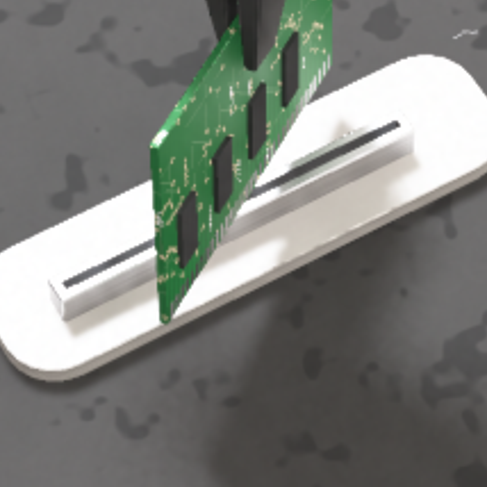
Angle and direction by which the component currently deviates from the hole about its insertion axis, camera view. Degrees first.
35° counterclockwise
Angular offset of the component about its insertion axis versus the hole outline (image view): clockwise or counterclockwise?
counterclockwise
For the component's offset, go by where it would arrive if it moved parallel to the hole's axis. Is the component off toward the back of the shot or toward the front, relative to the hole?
Toward the front
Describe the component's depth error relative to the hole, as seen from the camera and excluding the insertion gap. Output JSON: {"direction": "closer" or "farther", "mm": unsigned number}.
{"direction": "closer", "mm": 1.9}
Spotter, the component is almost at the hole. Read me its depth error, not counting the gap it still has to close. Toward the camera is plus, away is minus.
+1.9 mm
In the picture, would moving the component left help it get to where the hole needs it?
Yes
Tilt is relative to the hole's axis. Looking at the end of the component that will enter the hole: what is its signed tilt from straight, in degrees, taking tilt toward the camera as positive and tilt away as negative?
9°
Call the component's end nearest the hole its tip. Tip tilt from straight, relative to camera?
9° toward the camera.
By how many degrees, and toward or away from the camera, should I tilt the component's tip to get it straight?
9 degrees, away from the camera.
